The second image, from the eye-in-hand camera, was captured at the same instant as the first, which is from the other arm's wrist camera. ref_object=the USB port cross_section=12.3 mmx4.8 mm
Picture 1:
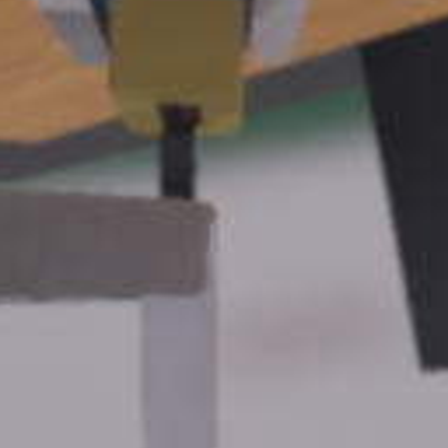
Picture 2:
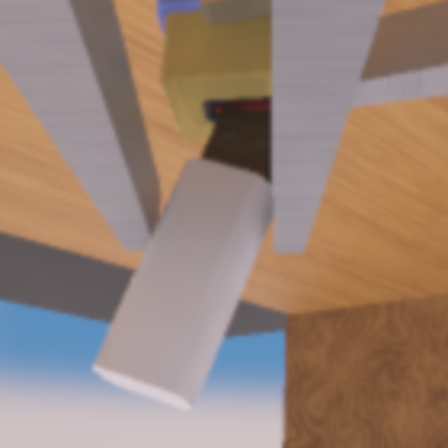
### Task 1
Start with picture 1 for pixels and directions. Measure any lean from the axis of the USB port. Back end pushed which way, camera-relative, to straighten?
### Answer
Toward the camera.

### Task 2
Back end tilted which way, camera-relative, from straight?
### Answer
Away from the camera.

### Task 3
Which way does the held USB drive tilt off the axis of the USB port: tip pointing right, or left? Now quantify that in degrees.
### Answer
left, 1°

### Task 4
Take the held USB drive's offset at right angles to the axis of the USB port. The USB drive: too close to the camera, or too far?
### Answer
Too close

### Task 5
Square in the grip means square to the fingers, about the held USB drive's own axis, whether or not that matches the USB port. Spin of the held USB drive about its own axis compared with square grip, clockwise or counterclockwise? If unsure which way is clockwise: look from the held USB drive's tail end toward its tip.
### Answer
counterclockwise

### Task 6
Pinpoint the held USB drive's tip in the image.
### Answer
(179, 126)

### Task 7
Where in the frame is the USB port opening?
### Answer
(180, 116)

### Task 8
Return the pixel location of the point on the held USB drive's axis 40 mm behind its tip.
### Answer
(181, 404)

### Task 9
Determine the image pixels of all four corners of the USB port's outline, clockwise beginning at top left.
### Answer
(159, 105), (196, 105), (198, 126), (165, 125)

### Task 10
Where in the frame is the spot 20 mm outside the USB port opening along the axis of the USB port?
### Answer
(178, 260)

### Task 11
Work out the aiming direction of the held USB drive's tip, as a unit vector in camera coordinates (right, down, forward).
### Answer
[0.01, -0.98, -0.17]

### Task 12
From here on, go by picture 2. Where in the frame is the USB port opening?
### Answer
(244, 109)

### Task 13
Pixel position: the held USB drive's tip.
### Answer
(259, 119)

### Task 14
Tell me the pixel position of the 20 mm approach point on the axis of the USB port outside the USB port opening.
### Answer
(240, 218)

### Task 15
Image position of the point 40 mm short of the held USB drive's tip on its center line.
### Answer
(164, 338)

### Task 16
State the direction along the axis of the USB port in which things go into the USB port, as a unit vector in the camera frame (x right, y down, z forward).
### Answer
[0.02, -0.95, 0.30]

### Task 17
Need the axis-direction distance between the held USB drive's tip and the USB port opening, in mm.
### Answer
2.1 mm

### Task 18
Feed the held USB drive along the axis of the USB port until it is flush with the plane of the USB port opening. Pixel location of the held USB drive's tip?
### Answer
(259, 108)

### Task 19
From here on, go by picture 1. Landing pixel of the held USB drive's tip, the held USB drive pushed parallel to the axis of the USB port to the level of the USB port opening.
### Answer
(179, 111)
